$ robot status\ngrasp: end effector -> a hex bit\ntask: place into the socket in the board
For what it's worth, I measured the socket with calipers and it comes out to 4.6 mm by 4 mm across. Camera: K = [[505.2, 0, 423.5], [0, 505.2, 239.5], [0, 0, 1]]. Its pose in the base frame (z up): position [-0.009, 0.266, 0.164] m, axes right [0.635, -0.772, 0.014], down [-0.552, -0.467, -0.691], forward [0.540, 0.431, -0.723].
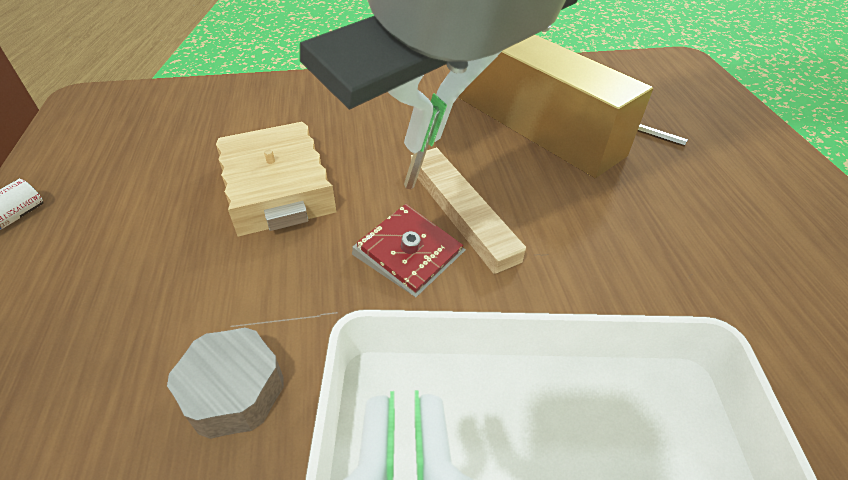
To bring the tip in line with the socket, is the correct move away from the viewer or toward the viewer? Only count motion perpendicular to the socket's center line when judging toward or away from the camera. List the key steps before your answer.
Tip at x=409, y=185, socket at x=411, y=238
Gap along the axis ≈ 27.6 mm
Pushed straight in, it lands at x=401, y=231
Its miss has a component of 4.9 px away from the viewer
Scale that way ≈ 1.86 px/mm
Offset = 4.9 / 1.86 = 2.6 mm
=> toward
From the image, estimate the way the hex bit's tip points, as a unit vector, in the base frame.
[0.01, 0.28, -0.96]
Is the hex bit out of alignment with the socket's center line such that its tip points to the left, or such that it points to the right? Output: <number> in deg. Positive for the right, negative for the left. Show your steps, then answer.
Tip at x=409, y=185
10 mm back along its center line: x=414, y=168
If it were straight, that would be at x=412, y=166
The difference has a component of 2.9 px to the right
At about 2.77 px/mm, that's 2.9 / 2.77 = 1.0 mm
Its back end leans asin(1.0 / 10) = 6° that way, so its tip points to the left
=> -6
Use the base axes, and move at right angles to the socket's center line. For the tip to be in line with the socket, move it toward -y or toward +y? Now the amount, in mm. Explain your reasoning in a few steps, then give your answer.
Move to the right ≈ 4.4 mm, along [0.55, -0.82, -0.13]
Move away from the viewer ≈ -2.6 mm, along [0.83, 0.55, 0.08]
y: 4.4 × -0.82 + -2.6 × 0.55 = -5.0 mm
=> -y, 5.0 mm
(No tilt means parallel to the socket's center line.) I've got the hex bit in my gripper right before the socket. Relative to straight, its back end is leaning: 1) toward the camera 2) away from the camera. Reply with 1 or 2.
1
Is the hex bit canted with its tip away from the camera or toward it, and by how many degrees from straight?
Tip away from the camera, 5°
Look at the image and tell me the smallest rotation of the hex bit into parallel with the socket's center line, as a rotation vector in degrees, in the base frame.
[-8, 1, 0]
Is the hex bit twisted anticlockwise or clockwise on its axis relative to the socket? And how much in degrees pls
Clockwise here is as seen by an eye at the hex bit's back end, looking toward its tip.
Unclear from this view: probably between 3 degrees clockwise and 28 degrees anticlockwise. I'd look again from closer, or from another side.
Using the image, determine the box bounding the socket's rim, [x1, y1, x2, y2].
[406, 234, 416, 242]
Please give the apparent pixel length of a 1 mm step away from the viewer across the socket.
1.9
